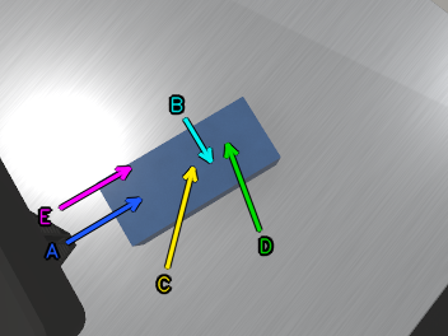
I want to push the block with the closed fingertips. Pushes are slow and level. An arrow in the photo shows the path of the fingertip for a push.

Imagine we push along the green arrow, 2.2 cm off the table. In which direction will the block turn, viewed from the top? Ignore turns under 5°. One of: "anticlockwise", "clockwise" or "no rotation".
anticlockwise

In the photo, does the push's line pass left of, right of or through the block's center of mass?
Right of it

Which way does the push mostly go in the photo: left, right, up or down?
up
